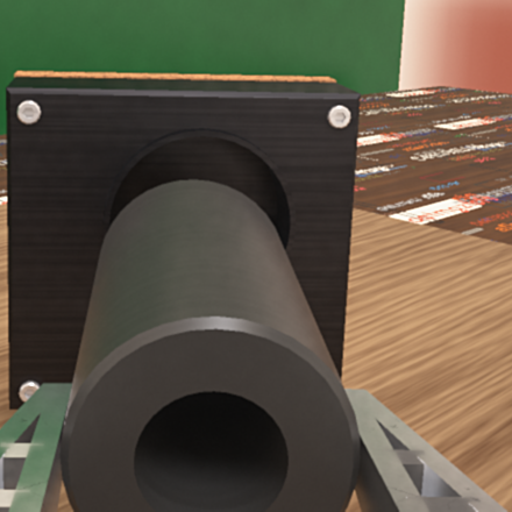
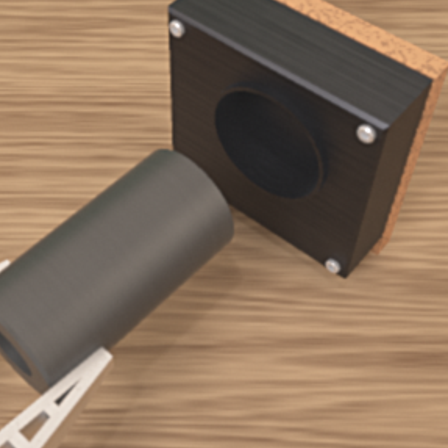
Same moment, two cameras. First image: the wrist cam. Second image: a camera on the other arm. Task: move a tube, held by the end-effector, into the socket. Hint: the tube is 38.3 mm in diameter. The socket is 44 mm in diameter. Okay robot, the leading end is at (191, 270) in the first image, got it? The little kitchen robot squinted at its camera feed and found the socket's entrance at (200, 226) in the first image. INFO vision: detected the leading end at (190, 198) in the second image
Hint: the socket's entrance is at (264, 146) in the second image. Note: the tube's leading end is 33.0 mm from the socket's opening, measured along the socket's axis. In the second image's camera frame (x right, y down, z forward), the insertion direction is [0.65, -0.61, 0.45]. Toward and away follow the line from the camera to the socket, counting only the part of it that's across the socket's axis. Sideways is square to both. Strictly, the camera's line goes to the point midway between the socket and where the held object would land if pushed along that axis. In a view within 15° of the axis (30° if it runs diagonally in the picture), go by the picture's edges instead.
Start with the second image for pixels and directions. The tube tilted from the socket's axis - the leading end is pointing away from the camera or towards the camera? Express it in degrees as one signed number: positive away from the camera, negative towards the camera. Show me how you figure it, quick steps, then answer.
Leading end at (190, 198)
50 mm back along its center line: (73, 296)
If it were straight, that would be at (80, 301)
The difference has a component of 2.1 px away from the camera
At about 1.03 px/mm, that's 2.1 / 1.03 = 2.0 mm
Its back end leans asin(2.0 / 50) = 2° that way, so its leading end points towards the camera
Final answer: -2
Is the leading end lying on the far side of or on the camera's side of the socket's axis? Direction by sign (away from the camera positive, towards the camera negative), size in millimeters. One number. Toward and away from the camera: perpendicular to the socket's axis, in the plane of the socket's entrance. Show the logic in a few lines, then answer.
The second image: leading end at (190, 198), socket at (264, 146)
The first image: leading end at (191, 270), socket at (200, 226)
Let g be the gap along the axis, d the offset away from the second image's camera, and s the offset downward in the second image
s ≈ -4.5 mm
In the second image it looks 28.6 mm out along the axis: 0.82 g + 0.57 d + 0.01 s = 28.6
In the first image it looks -5.0 mm across the axis (right is positive): -0.76 d + 0.65 s = -5.0
Solving: g = 33.0 mm, d = 2.7 mm
Final answer: 2.7
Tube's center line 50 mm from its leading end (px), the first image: (202, 378)
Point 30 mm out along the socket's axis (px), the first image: (215, 264)
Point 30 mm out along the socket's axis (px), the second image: (208, 200)
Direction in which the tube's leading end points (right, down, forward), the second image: [0.70, -0.59, 0.41]
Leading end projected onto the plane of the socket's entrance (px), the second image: (252, 139)
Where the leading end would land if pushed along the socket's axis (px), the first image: (178, 227)
